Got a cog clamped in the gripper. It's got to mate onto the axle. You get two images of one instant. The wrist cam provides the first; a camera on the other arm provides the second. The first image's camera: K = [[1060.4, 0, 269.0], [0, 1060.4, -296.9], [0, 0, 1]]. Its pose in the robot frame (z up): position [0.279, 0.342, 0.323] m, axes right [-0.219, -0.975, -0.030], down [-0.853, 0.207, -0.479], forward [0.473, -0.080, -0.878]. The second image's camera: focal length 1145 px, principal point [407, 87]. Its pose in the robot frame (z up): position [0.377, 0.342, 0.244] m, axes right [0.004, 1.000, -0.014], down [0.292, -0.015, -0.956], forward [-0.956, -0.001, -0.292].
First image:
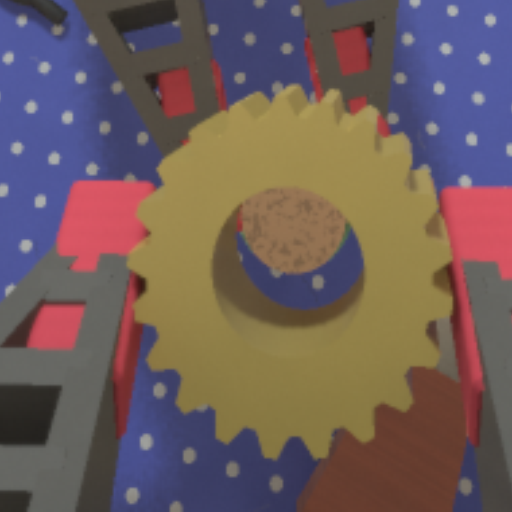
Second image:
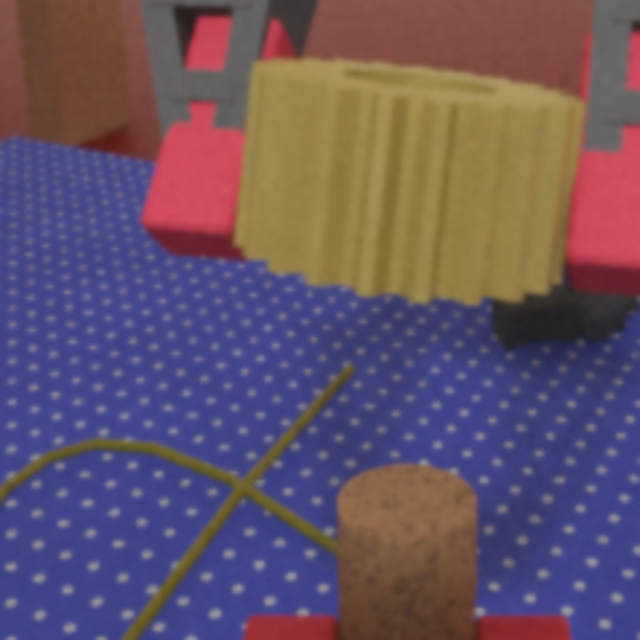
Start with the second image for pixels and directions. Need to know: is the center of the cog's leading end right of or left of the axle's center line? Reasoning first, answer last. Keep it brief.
Leading end at [399, 253], axle at [407, 500]
Gap along the axis ≈ 24.0 mm
Pushed straight on, it lands at [399, 494]
Its miss has a component of 7.6 px left
Scale that way ≈ 10.63 px/mm
Offset = 7.6 / 10.63 = 0.7 mm
Final answer: Left
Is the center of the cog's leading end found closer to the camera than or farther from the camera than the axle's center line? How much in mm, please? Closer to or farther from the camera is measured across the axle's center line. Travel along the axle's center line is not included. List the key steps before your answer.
Leading end at [399, 253], axle at [407, 500]
Gap along the axis ≈ 24.0 mm
Pushed straight on, it lands at [399, 494]
Its miss has a component of 6.8 px farther from the camera
Scale that way ≈ 5.91 px/mm
Offset = 6.8 / 5.91 = 1.2 mm
Final answer: Farther, 1.2 mm
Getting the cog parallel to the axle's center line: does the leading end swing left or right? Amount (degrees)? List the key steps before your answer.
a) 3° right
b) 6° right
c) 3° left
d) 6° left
Leading end at [399, 253]
10 mm back along its center line: [411, 144]
If it were straight, that would be at [399, 146]
The difference has a component of 12.8 px right
At about 11.24 px/mm, that's 12.8 / 11.24 = 1.1 mm
Its back end leans asin(1.1 / 10) = 6° that way, so its leading end points left
Final answer: b
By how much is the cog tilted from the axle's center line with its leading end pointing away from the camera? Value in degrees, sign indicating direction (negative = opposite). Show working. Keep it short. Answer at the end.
Leading end at [399, 253]
10 mm back along its center line: [411, 144]
If it were straight, that would be at [399, 146]
The difference has a component of 3.0 px farther from the camera
At about 2.87 px/mm, that's 3.0 / 2.87 = 1.0 mm
Its back end leans asin(1.0 / 10) = 6° that way, so its leading end points closer to the camera
Final answer: -6
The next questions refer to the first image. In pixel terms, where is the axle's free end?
[293, 214]
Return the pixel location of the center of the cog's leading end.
[302, 235]
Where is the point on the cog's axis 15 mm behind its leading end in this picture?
[288, 268]
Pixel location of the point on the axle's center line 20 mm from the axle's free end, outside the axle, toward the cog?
[293, 222]
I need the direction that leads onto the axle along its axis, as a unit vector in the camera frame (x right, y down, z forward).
[0.02, 0.40, 0.92]
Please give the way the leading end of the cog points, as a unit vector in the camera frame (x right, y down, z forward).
[0.11, 0.28, 0.95]
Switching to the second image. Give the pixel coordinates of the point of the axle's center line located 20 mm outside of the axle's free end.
[407, 300]
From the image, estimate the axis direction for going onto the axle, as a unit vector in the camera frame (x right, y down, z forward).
[0.00, 0.98, 0.21]
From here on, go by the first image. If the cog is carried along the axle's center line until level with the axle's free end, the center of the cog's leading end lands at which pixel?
[301, 223]
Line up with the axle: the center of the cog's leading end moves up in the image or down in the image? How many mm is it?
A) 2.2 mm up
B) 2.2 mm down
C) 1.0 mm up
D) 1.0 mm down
C
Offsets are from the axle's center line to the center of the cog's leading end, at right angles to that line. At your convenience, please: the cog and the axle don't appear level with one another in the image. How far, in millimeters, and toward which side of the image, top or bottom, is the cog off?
Toward the bottom, 1.0 mm
